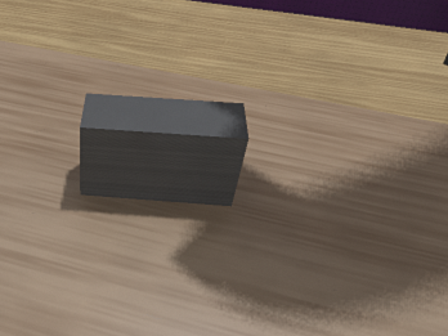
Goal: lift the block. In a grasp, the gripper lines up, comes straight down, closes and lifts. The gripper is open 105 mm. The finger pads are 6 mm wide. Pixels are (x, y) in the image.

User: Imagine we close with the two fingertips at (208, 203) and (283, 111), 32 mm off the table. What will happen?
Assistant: It slips out as the fingers close.
